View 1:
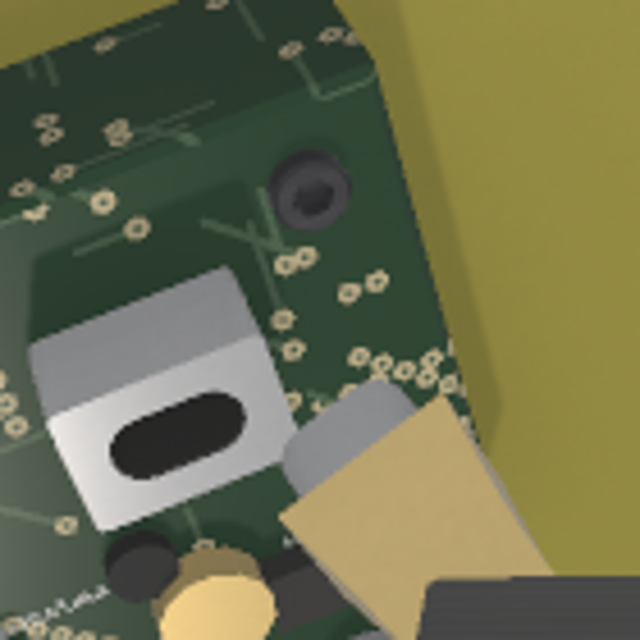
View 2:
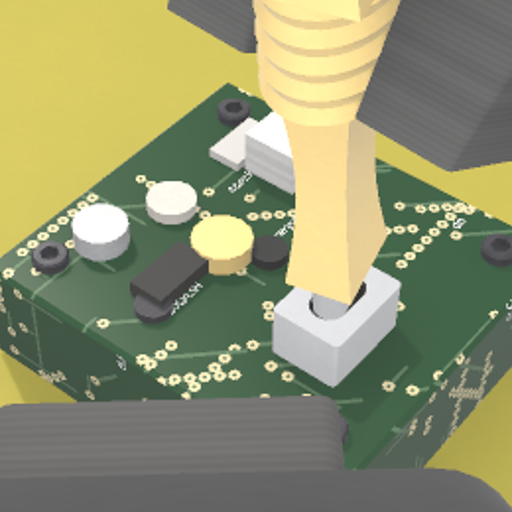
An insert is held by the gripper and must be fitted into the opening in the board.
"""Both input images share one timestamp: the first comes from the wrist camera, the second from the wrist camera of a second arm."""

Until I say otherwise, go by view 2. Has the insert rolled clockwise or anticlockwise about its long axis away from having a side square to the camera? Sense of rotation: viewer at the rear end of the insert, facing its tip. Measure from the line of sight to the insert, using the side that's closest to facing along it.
clockwise
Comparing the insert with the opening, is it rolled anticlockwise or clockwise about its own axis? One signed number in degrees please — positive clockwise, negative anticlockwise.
-12.9
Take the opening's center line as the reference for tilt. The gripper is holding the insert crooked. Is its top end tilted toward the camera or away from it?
toward
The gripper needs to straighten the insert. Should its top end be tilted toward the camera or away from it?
away
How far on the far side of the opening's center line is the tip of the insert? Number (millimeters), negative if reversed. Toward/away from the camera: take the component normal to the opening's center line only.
-8.9
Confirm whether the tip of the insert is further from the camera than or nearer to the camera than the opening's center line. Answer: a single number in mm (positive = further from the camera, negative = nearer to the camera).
-8.9
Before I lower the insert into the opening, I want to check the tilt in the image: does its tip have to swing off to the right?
No
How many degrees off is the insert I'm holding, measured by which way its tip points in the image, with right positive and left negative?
3.6°
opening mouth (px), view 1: (178, 436)
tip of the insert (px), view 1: (341, 429)
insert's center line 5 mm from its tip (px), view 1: (386, 489)
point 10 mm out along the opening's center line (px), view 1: (226, 559)
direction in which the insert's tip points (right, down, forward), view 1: [-0.53, -0.45, 0.72]
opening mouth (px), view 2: (337, 296)
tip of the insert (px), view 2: (337, 294)
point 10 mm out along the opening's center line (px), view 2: (343, 230)
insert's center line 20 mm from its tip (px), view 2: (335, 155)
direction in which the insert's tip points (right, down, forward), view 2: [0.08, 0.61, 0.79]
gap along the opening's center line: 9.7 mm
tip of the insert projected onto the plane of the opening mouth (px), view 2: (331, 358)
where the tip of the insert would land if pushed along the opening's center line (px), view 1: (285, 318)
